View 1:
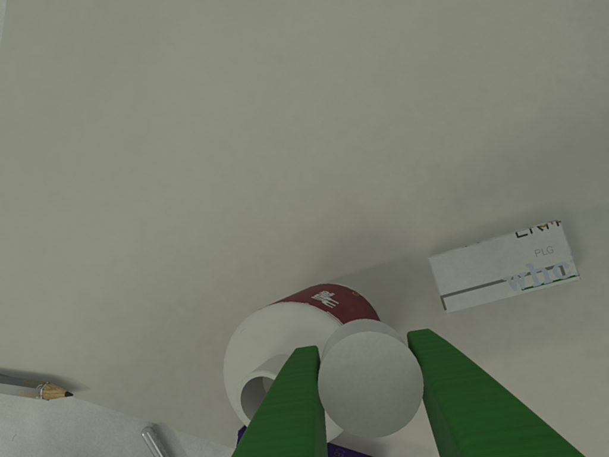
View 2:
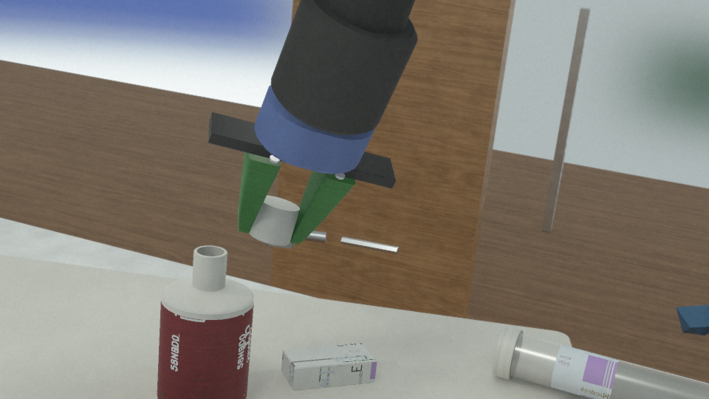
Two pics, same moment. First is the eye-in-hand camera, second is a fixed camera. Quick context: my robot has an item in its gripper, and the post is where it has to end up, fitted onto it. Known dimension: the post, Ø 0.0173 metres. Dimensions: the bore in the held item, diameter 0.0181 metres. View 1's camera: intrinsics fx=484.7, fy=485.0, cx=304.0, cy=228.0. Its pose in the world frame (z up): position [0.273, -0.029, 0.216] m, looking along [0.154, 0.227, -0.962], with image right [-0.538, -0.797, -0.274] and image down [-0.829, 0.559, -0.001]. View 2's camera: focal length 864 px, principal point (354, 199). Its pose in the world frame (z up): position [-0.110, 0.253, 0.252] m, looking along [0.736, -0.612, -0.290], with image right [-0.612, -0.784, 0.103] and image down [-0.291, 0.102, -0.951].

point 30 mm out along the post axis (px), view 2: (213, 196)
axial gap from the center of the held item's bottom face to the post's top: 4.8 mm
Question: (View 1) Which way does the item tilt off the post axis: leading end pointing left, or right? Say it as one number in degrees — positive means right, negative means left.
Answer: -12
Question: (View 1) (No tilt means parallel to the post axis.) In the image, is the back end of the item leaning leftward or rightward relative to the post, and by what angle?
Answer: Rightward, 12°
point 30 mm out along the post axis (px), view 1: (216, 447)
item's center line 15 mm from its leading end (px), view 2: (276, 211)
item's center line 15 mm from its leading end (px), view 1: (369, 378)
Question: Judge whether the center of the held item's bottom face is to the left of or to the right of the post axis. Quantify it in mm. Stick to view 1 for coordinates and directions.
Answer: right, 29.7 mm
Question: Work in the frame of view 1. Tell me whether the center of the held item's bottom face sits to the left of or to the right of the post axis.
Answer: right
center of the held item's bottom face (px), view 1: (365, 363)
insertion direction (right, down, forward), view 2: [-0.10, 0.95, 0.29]
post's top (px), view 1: (263, 401)
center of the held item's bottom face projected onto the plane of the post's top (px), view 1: (368, 358)
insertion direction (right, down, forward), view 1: [0.27, 0.00, 0.96]
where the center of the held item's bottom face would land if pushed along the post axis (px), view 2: (268, 245)
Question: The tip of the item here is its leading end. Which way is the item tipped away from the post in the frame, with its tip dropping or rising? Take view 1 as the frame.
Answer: dropping
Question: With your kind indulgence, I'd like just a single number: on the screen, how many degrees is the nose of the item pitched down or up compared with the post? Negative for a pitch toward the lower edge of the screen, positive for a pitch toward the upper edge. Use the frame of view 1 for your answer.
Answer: -3°
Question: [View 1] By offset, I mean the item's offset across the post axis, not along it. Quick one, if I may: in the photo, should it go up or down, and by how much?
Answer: Down, 14.3 mm
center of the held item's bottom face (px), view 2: (269, 237)
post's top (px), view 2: (210, 251)
